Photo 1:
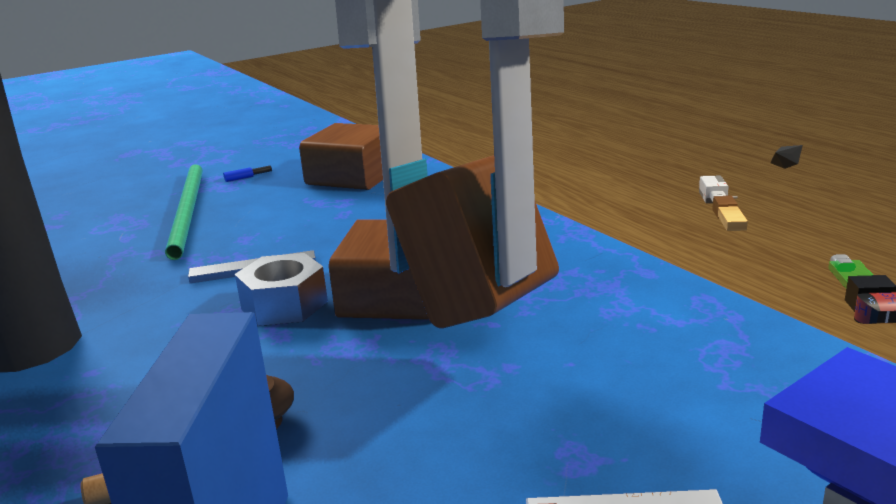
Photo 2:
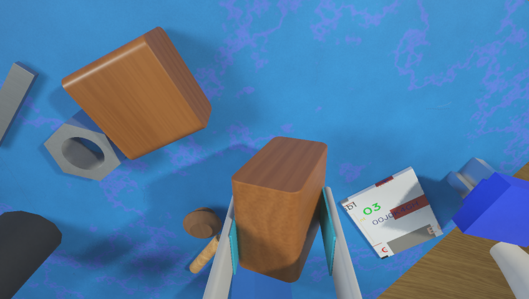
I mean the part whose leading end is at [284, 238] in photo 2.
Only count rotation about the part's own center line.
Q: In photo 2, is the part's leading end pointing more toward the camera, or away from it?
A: Away
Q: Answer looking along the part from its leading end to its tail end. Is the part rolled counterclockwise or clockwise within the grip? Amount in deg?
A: 21 degrees counterclockwise
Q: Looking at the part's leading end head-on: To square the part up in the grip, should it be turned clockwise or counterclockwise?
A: Clockwise
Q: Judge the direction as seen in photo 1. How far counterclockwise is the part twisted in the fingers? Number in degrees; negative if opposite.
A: 21
